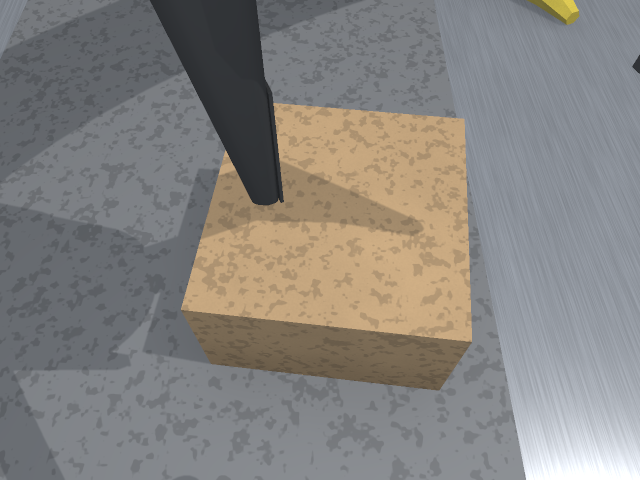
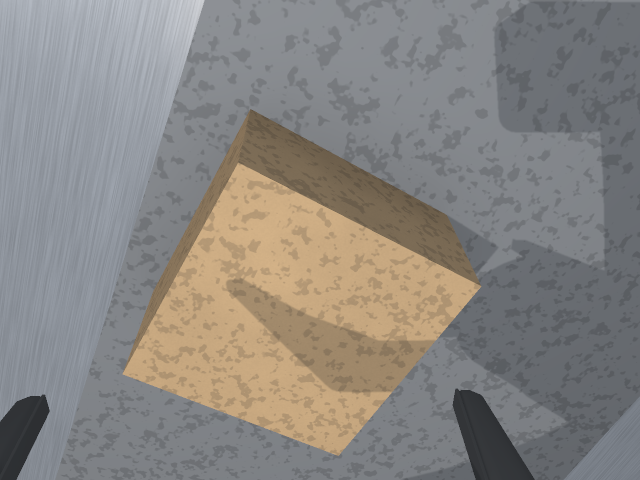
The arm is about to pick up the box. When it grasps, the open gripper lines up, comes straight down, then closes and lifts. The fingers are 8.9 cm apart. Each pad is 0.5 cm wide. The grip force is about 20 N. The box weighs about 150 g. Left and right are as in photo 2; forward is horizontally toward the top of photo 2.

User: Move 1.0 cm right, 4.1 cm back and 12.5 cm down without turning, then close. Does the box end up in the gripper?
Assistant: No

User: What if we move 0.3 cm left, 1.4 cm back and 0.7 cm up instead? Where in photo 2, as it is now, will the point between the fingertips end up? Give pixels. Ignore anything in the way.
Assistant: [242, 469]

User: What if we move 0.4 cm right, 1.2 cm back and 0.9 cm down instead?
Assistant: [275, 406]
